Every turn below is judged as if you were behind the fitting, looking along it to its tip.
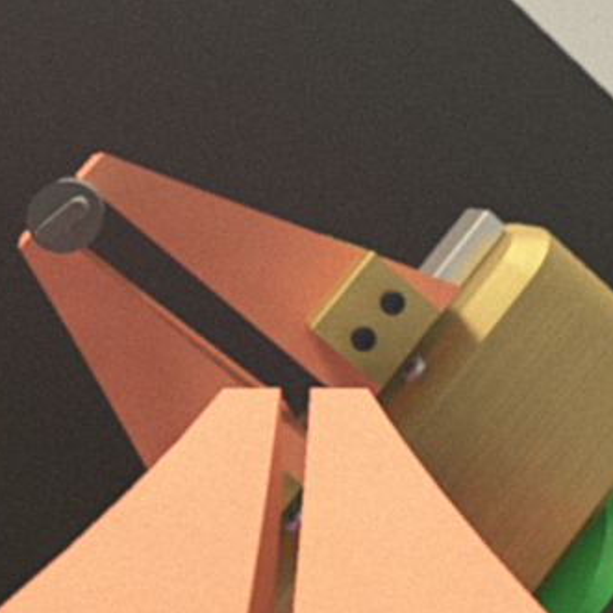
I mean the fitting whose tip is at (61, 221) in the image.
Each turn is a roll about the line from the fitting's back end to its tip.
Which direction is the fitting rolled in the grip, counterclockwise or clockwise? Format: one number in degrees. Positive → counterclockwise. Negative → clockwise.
10
